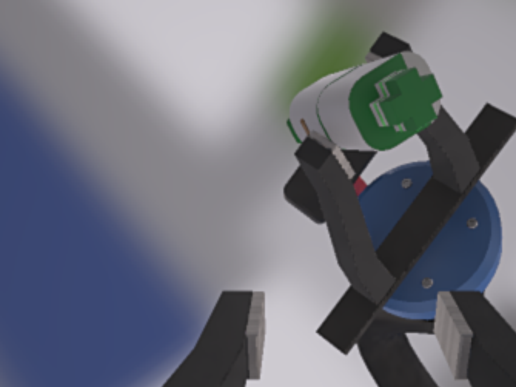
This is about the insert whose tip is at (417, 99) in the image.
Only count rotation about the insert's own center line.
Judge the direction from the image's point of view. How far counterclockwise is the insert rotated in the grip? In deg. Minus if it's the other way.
-21.6
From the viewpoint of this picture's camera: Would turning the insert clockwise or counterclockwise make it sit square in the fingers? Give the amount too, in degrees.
counterclockwise, 21.6°
